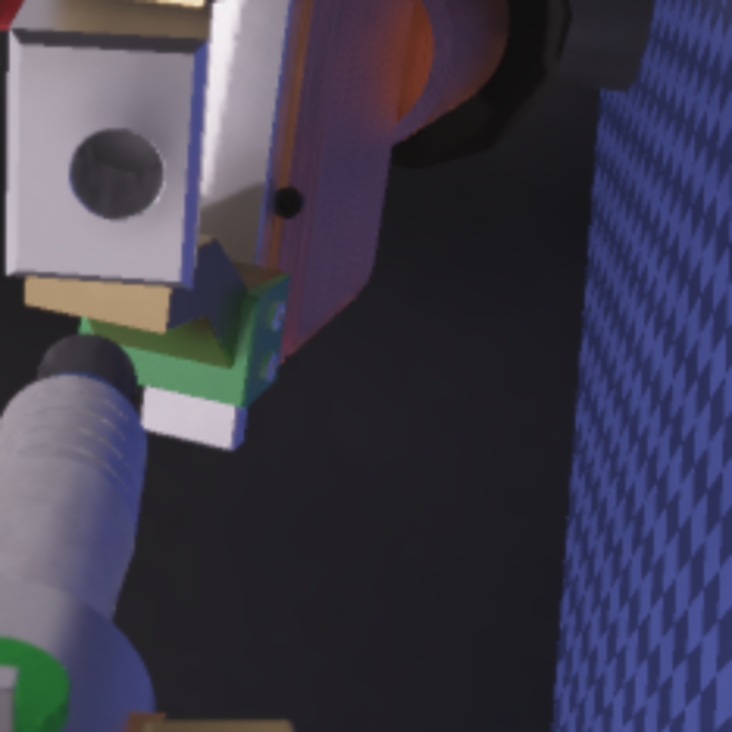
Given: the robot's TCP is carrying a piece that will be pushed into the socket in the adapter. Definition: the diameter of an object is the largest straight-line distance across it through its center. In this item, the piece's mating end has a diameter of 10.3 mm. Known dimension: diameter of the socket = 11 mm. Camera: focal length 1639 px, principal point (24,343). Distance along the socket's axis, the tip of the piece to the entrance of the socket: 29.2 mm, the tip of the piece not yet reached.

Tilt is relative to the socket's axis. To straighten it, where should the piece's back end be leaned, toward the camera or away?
It should be leaned away from the camera.

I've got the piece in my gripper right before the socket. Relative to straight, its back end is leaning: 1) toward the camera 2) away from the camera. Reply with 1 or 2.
1

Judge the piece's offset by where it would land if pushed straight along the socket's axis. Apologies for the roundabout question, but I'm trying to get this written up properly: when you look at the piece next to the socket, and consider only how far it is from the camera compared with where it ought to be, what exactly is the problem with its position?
It's too far from the camera

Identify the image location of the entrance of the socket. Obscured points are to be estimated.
(117,174)

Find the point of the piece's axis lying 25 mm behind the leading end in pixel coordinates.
(61,486)

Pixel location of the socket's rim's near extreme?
(128,131)

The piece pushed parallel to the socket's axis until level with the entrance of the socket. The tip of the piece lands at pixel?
(114,268)

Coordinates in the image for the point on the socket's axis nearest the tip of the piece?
(90,272)

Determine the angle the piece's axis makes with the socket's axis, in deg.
4 deg
